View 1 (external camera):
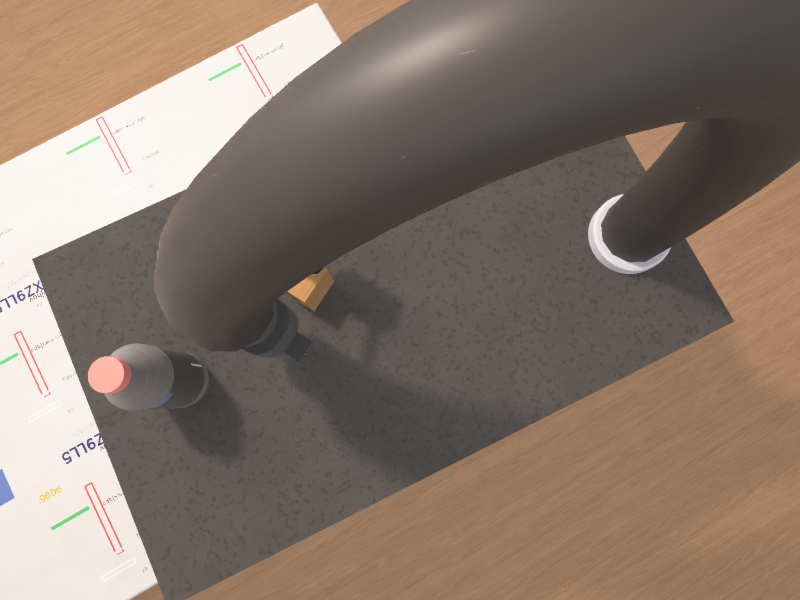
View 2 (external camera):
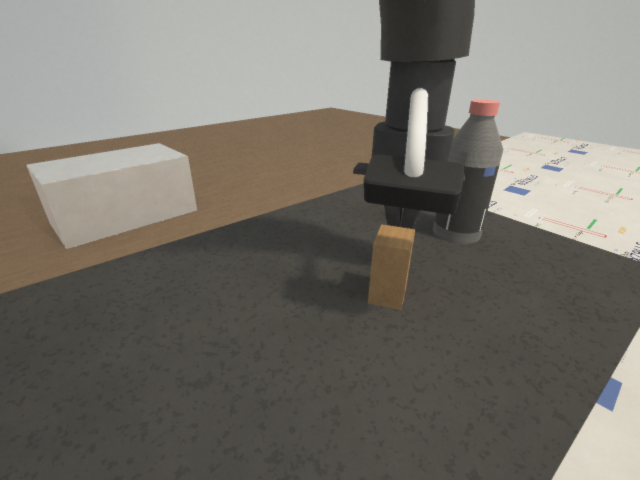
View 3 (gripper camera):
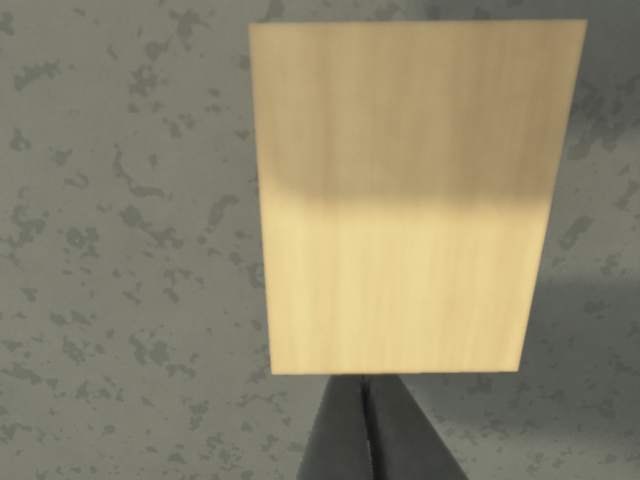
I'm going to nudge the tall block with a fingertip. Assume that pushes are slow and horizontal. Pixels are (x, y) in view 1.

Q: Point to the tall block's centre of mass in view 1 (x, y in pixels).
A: [307, 283]

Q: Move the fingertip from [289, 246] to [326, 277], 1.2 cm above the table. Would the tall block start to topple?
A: No
